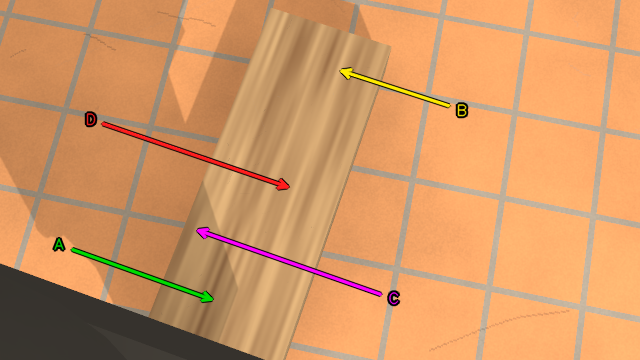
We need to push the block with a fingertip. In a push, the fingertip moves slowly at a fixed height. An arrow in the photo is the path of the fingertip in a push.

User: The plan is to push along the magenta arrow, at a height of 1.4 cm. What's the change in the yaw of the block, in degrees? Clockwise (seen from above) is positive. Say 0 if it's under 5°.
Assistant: 42

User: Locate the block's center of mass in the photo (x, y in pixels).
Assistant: (276, 186)
